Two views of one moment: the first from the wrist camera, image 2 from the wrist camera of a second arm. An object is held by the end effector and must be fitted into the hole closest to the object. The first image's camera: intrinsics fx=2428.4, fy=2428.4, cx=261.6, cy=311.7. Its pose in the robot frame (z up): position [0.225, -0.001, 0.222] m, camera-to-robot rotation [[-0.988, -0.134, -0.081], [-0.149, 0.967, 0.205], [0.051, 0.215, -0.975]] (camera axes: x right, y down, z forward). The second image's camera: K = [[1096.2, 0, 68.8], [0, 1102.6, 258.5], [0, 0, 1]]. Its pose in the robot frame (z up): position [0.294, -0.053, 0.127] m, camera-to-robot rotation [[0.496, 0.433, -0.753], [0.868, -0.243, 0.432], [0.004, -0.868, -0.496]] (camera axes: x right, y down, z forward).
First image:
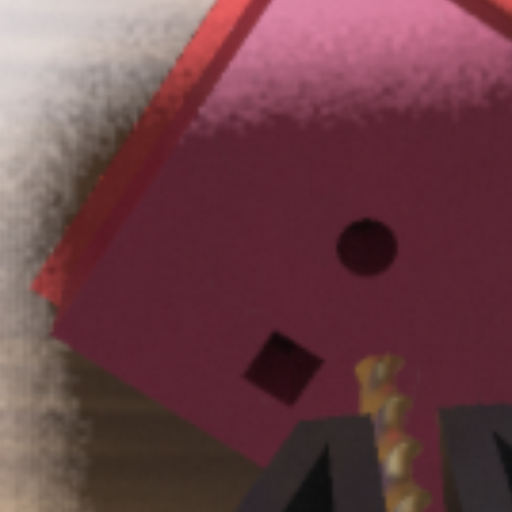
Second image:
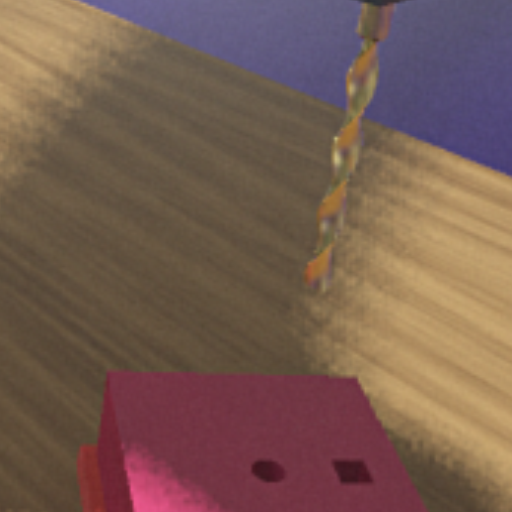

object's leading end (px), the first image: (380, 365)
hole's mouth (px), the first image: (367, 248)
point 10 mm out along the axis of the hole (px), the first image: (372, 279)
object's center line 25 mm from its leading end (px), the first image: (400, 486)
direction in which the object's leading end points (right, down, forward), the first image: [-0.01, -0.28, 0.96]
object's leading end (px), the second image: (315, 285)
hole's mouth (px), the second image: (268, 470)
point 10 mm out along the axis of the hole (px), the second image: (280, 416)
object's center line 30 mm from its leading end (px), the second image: (364, 69)
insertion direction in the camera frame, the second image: [-0.09, 0.87, 0.49]
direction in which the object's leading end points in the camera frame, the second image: [-0.09, 0.87, 0.49]
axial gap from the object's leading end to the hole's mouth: 32.0 mm
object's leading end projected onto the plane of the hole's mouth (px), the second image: (272, 472)
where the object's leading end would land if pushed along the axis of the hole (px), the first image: (361, 251)
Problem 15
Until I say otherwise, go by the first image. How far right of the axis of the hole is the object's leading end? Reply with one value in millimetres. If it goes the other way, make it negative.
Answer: -0.5
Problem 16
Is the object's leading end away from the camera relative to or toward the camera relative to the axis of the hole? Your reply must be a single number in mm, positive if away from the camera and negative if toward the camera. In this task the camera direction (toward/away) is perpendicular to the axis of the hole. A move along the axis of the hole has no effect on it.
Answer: 0.2
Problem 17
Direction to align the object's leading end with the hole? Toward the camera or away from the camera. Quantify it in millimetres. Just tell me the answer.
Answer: toward, 0.2 mm
